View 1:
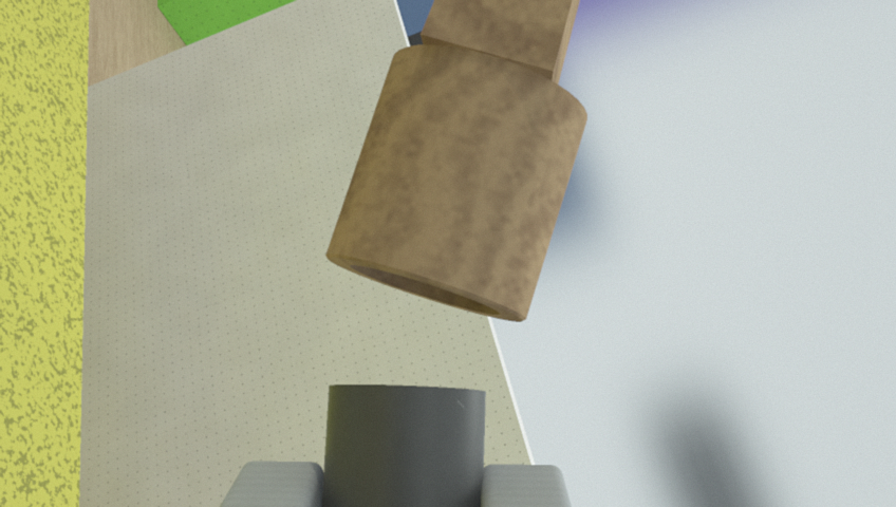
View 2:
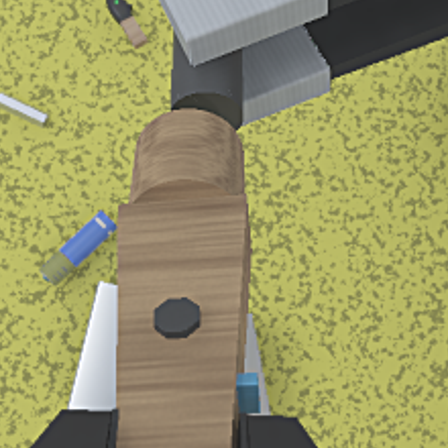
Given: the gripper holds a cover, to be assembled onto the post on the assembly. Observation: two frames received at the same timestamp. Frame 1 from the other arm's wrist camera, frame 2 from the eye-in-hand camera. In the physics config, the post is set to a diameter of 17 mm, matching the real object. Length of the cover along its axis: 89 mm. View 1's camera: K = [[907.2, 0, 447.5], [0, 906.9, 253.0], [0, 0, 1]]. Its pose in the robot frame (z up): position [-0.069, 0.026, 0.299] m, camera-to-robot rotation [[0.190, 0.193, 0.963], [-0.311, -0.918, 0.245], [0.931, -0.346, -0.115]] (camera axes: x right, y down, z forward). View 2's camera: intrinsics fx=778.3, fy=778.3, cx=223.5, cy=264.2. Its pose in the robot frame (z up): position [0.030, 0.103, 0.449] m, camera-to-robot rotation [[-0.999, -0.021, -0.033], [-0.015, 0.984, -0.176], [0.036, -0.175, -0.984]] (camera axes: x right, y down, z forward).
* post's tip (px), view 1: [407, 388]
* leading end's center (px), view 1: [424, 290]
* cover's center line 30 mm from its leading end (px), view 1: [502, 51]
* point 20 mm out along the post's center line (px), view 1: [415, 210]
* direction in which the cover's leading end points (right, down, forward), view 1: [-0.30, 0.94, -0.13]
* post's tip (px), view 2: [206, 118]
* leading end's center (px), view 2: [189, 154]
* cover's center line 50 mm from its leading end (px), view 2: [183, 322]
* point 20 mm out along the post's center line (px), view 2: [205, 188]
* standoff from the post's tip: 11 mm
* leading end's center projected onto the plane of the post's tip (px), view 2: [190, 115]
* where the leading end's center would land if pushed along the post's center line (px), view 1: [420, 390]
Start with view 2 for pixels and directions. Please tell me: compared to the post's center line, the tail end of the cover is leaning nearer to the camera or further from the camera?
nearer
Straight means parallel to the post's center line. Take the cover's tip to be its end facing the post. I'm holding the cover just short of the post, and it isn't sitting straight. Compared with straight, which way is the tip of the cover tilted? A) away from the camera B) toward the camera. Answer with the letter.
A
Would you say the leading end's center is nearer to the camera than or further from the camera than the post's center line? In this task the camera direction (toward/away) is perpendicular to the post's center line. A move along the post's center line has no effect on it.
nearer
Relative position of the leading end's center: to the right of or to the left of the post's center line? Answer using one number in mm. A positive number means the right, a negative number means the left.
-4
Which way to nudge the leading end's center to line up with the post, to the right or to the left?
right
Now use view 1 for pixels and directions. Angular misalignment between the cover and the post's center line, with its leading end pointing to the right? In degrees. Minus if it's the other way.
-15
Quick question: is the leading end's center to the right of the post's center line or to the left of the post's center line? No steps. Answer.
right
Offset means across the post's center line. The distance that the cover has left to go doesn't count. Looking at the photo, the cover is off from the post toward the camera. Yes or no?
No
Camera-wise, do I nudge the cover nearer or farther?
nearer
